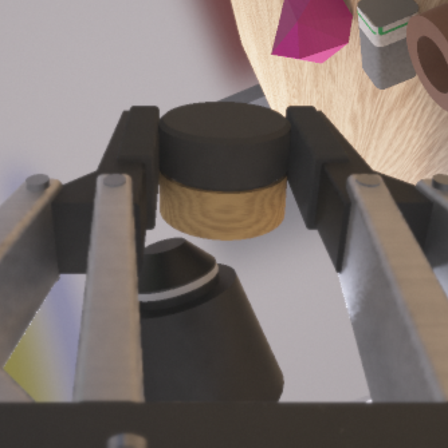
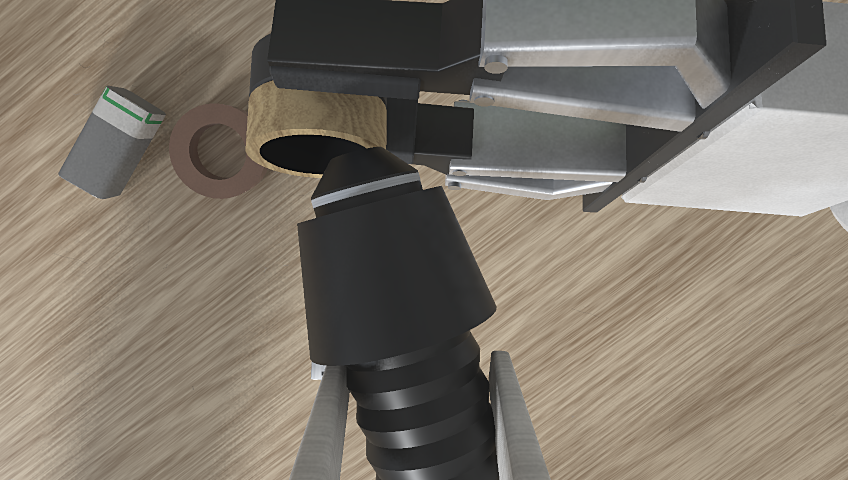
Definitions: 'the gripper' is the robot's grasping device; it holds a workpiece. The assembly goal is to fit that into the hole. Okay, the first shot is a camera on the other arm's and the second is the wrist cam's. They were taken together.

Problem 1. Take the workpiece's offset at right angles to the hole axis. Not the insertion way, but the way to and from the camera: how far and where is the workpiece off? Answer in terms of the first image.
12 mm too close to the camera

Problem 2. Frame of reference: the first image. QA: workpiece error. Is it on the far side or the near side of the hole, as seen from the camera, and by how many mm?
Near side, 12 mm

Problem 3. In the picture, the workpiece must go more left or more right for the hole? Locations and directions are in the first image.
More right

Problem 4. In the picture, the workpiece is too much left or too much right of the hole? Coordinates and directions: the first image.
Too much left

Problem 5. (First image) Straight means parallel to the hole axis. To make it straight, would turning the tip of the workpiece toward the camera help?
Yes

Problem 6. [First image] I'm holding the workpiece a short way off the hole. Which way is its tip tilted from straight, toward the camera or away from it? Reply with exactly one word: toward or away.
away

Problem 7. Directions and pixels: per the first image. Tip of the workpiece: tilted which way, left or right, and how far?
15° to the left

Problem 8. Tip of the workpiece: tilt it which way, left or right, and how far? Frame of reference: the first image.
15° to the right

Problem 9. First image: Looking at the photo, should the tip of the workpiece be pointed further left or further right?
It should be pointed further right.
